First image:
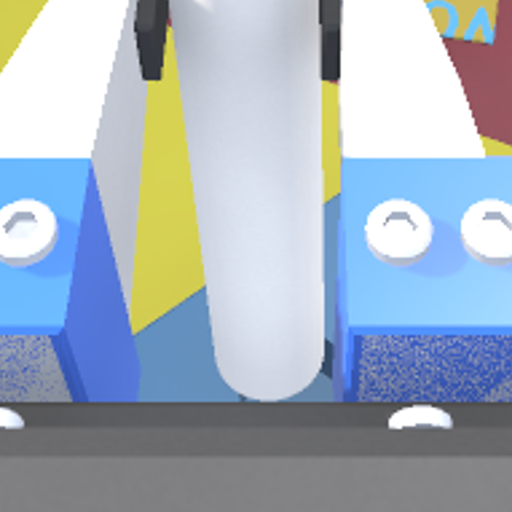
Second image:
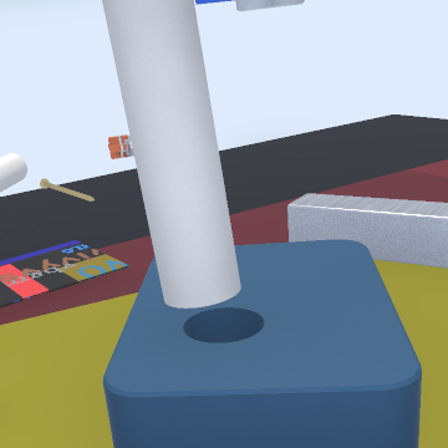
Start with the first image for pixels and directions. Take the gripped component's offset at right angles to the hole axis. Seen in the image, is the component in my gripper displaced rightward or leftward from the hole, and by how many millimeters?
Leftward, 5 mm

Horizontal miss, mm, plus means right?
-5 mm

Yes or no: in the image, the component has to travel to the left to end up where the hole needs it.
No

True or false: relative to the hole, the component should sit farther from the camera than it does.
False

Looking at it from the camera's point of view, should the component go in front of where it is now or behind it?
front

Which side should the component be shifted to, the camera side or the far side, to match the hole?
The camera side, 2 mm.

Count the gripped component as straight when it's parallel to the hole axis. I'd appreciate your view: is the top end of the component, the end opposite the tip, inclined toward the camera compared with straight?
No

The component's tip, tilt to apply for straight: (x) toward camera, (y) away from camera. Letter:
y

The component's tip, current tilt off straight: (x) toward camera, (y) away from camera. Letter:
x
